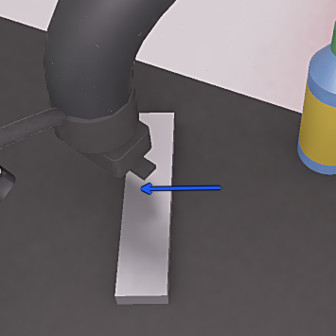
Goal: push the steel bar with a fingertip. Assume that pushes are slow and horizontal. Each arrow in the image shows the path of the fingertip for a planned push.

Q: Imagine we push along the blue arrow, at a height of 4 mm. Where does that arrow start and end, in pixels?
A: From (219, 187) to (142, 188)

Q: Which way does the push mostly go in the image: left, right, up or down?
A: left

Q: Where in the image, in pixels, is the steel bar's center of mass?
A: (148, 200)

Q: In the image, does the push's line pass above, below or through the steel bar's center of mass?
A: Above it

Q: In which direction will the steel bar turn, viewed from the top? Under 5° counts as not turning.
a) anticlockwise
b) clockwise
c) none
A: a
